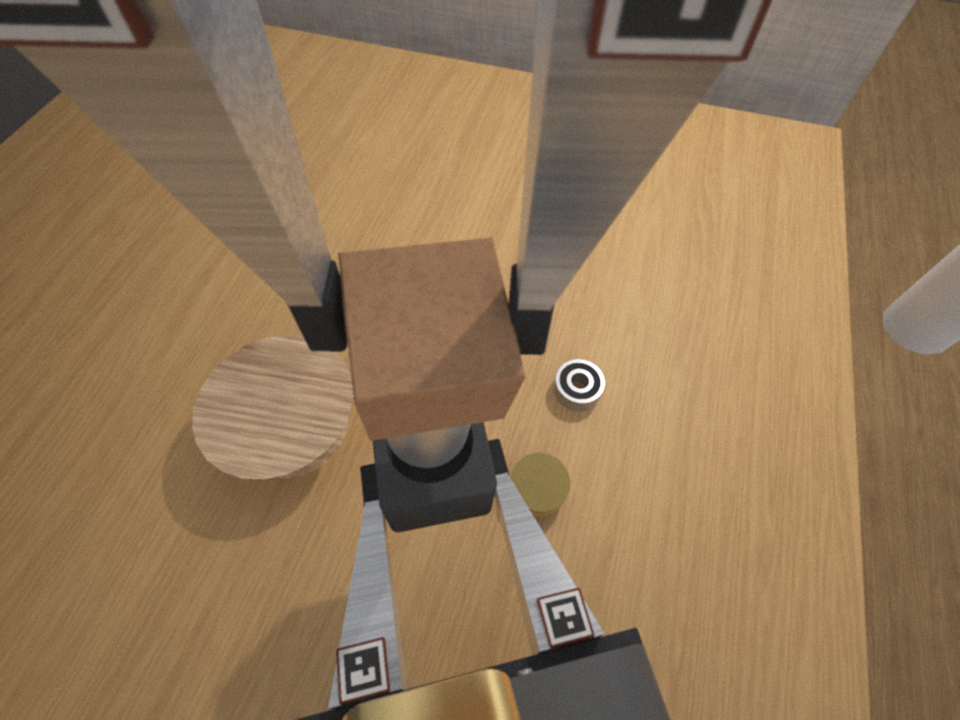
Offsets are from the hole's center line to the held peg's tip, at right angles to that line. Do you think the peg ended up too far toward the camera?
Yes
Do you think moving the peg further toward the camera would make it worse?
Yes
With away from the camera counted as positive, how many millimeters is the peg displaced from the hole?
-3.3 mm
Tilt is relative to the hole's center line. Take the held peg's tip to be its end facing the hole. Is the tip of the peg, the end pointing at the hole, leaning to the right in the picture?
No
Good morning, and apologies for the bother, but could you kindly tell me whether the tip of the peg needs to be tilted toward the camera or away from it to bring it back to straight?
Toward
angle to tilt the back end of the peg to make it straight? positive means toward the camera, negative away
-8°
